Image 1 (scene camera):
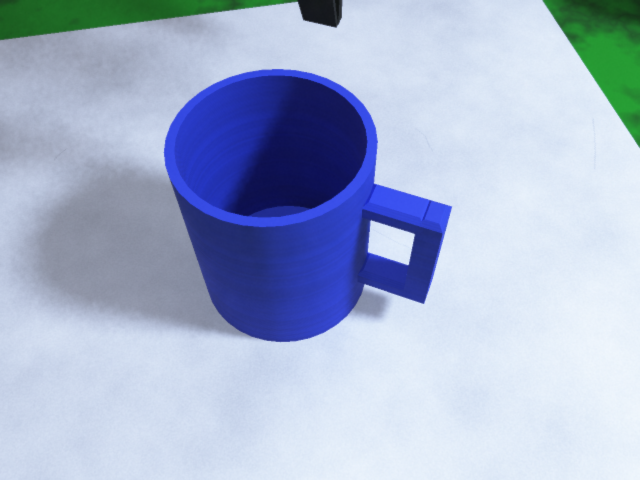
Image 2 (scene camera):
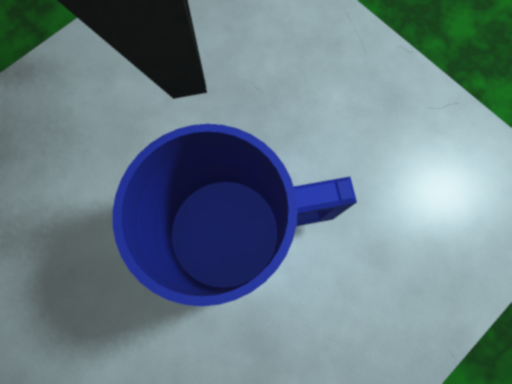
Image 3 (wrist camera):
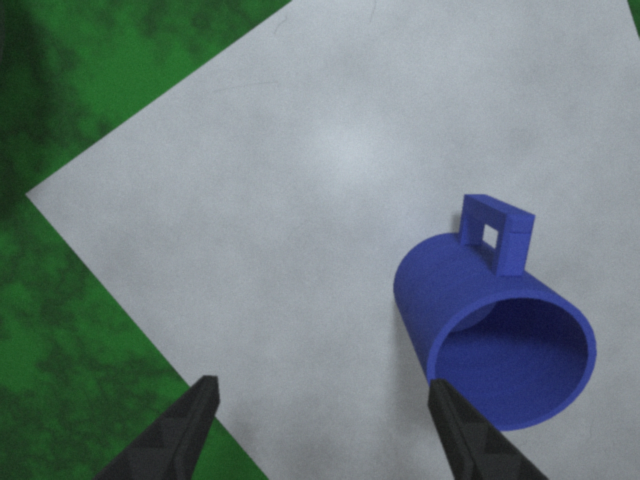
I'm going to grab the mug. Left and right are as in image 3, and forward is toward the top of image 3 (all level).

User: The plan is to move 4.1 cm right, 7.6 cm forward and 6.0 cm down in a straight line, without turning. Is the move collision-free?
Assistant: No.
